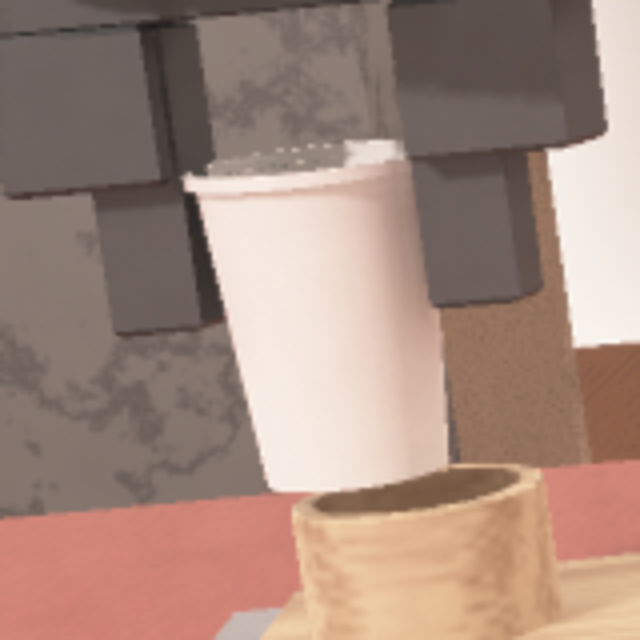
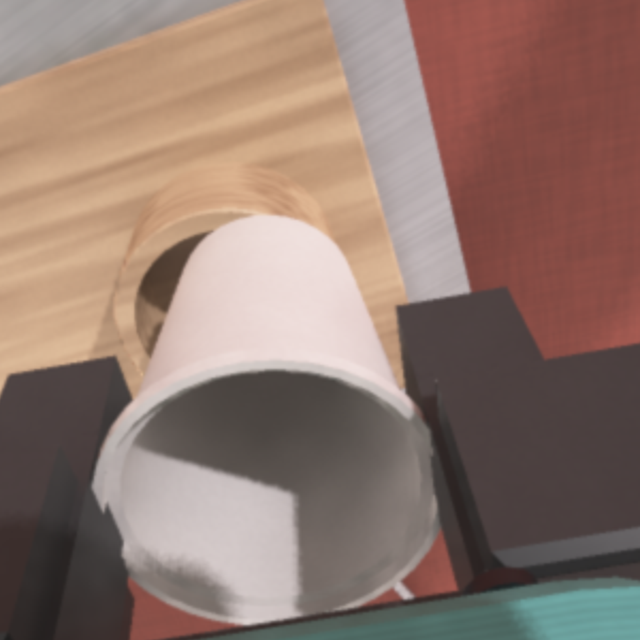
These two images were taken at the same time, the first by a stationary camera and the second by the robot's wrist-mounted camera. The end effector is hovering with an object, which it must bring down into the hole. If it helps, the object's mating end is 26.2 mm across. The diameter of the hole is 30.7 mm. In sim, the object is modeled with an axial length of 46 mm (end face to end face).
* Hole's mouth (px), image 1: (417,490)
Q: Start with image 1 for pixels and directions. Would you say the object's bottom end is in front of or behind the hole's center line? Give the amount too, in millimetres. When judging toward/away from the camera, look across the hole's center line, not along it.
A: In front, 2.8 mm
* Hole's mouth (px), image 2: (232,319)
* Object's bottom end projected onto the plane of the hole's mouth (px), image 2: (267,283)
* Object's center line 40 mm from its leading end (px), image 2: (272,470)
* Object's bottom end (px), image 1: (359,472)
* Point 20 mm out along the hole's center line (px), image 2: (229,390)
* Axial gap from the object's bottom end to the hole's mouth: 4.4 mm
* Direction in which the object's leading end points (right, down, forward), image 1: [0.10, 0.97, 0.24]
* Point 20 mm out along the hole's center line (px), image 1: (397,357)
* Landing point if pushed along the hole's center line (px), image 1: (363,501)
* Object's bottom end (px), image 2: (267,297)
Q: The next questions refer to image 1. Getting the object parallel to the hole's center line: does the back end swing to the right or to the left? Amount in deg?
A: 0°
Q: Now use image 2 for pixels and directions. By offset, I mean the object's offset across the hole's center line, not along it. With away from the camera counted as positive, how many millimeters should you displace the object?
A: 6.4 mm
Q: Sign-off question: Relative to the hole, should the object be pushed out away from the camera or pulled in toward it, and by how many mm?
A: Out away from the camera, 6.4 mm
